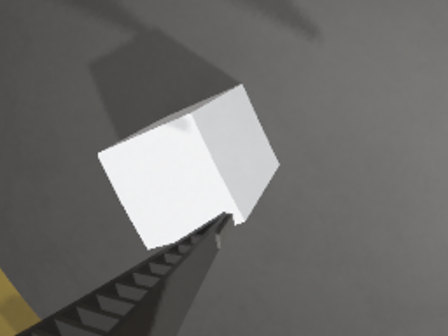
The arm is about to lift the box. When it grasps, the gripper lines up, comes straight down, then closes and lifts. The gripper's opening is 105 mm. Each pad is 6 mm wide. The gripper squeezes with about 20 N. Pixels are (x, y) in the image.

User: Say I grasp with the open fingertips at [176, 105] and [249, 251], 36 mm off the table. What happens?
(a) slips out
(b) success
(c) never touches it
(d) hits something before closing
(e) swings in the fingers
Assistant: b
